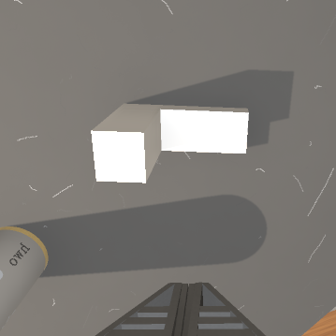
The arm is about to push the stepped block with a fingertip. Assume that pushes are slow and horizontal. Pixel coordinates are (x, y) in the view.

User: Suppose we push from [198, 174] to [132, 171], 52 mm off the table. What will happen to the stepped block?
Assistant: It slides, and turns clockwise by about 25° (seen from above).
